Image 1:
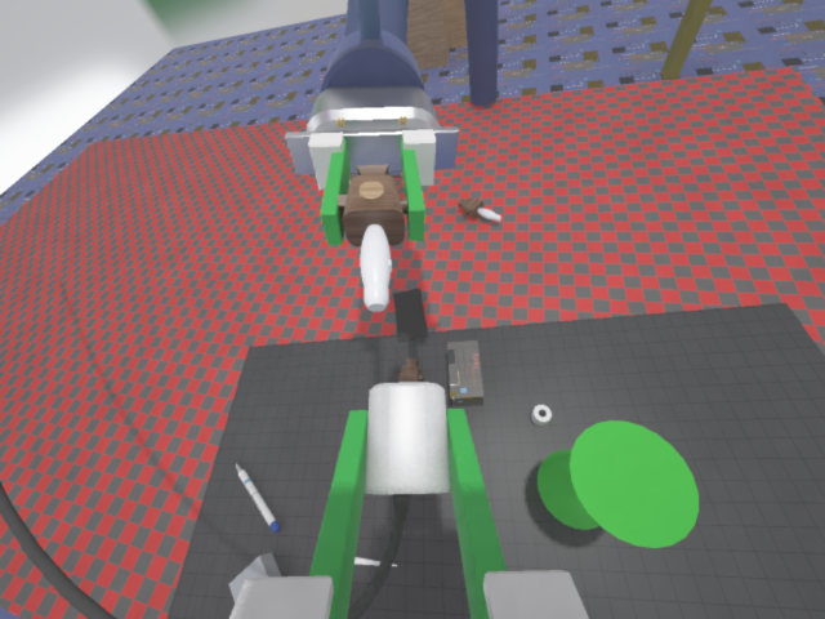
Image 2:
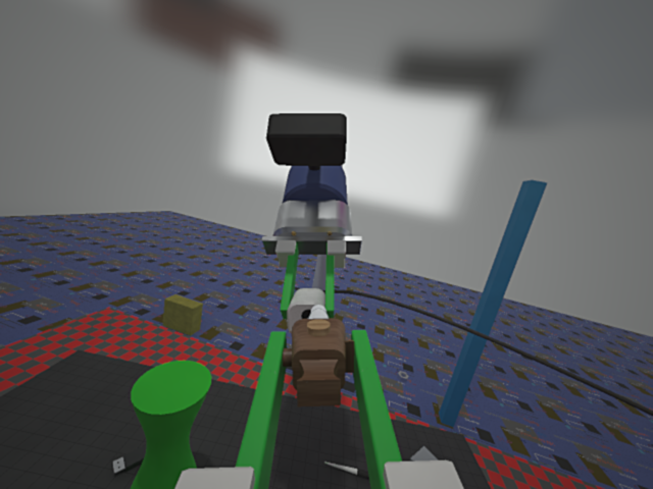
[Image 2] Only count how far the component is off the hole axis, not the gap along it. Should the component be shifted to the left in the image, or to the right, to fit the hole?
It should be shifted to the left.

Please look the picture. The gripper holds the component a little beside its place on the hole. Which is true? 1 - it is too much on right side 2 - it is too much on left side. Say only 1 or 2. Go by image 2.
1

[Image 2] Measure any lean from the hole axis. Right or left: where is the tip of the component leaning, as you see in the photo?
left

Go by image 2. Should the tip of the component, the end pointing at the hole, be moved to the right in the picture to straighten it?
Yes

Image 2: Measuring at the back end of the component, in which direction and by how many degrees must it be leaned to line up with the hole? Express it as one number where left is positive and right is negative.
+3°

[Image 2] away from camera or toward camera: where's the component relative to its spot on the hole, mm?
toward camera, 17.0 mm
